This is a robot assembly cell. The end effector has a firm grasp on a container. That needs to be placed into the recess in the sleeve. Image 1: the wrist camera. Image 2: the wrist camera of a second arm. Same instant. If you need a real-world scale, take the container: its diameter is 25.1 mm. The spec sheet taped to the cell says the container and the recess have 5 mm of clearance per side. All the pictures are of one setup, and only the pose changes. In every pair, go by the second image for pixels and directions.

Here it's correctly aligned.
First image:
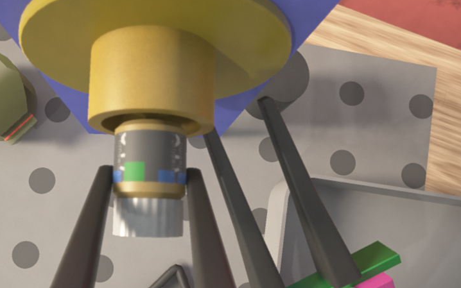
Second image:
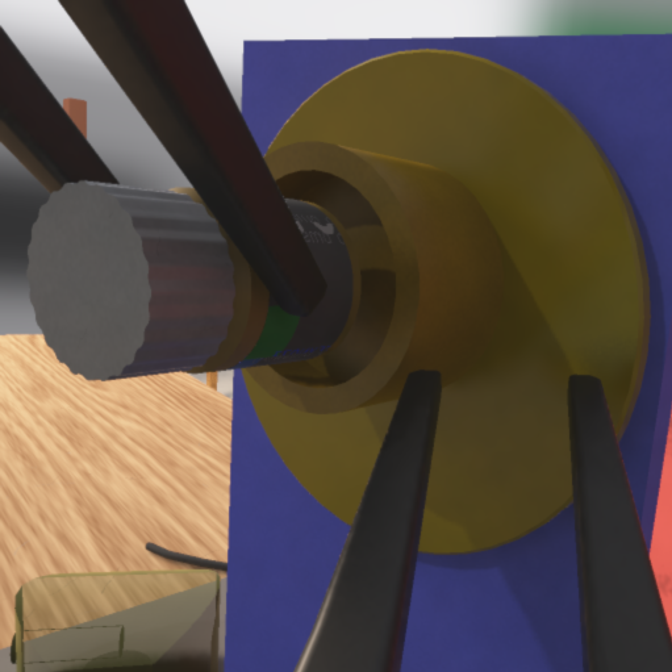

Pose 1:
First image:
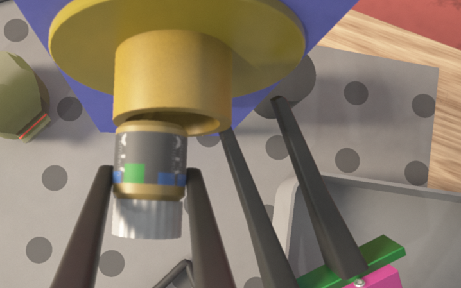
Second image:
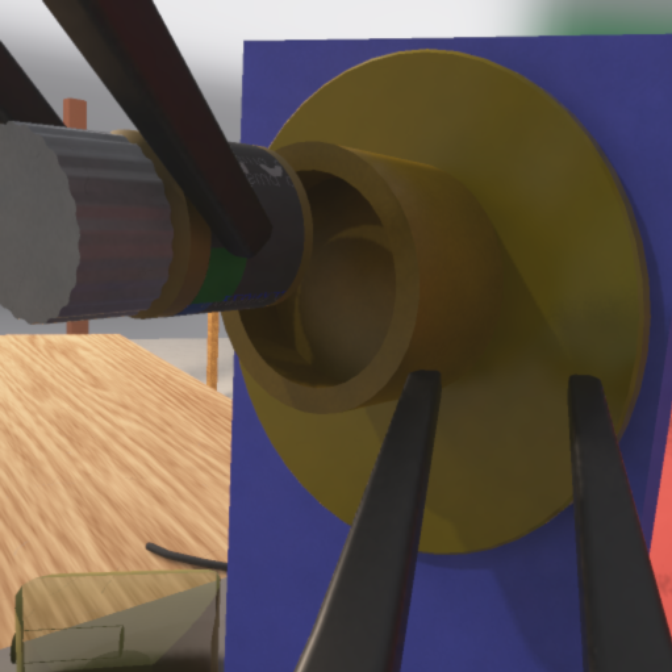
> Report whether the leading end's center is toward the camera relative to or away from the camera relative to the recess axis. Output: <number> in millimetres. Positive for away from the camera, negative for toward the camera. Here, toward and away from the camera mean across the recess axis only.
7
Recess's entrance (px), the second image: x=309, y=281
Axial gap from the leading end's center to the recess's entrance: 3 mm
